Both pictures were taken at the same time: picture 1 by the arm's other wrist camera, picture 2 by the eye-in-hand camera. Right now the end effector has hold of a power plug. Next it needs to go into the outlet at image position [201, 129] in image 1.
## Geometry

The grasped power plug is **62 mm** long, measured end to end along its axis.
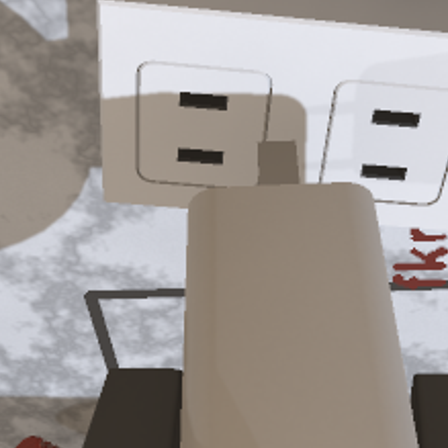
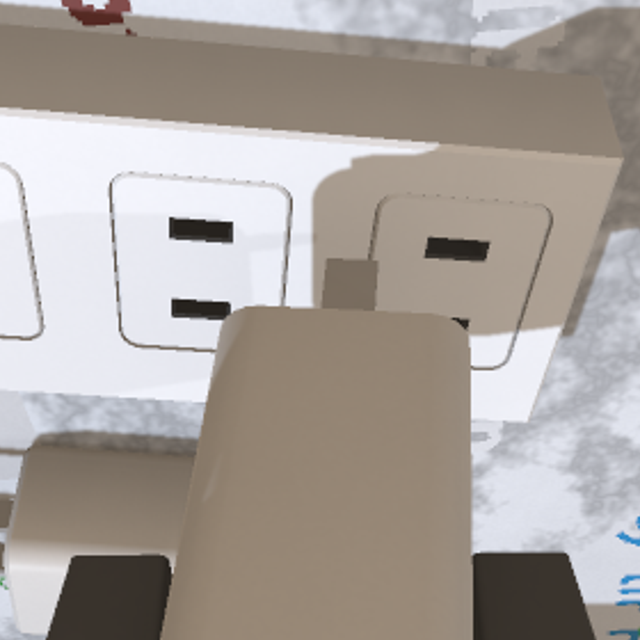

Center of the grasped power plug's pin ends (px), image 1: (276, 171)
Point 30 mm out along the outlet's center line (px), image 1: (183, 263)
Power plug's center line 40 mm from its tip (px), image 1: (290, 373)
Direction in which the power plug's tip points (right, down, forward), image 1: [-0.07, -0.63, 0.77]
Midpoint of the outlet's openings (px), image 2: (447, 289)
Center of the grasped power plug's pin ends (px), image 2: (351, 303)
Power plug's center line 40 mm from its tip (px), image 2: (329, 555)
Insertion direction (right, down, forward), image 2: [-0.01, -0.81, 0.59]
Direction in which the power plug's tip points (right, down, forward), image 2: [0.08, -0.81, 0.58]
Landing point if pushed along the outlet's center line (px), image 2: (350, 270)
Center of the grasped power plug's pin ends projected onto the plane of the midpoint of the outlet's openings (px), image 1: (277, 144)

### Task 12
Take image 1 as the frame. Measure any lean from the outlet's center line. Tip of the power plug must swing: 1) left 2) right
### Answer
2

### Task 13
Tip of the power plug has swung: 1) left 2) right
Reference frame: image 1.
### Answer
1

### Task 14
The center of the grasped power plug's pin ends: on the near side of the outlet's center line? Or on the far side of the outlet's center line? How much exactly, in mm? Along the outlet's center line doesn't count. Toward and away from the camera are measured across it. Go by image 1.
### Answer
Far side, 2 mm

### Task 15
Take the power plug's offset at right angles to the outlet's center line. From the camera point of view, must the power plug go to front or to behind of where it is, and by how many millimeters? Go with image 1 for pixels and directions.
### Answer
To front, 2 mm

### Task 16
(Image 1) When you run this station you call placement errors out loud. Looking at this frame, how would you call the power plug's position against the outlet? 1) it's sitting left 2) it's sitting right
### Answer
2

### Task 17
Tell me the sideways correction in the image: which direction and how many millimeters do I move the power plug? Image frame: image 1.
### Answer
Left, 13 mm

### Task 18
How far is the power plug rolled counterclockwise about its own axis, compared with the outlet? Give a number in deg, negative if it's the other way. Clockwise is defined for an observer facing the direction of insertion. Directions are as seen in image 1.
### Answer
6

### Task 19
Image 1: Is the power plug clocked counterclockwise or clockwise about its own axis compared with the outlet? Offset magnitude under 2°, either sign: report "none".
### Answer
Counterclockwise

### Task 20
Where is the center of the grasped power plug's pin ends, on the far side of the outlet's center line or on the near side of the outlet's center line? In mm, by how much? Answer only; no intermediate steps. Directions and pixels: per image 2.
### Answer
Near side, 5 mm

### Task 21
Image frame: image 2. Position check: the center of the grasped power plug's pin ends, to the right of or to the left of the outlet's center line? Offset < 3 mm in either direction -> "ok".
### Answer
Left

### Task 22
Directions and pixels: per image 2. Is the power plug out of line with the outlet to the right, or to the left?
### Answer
left
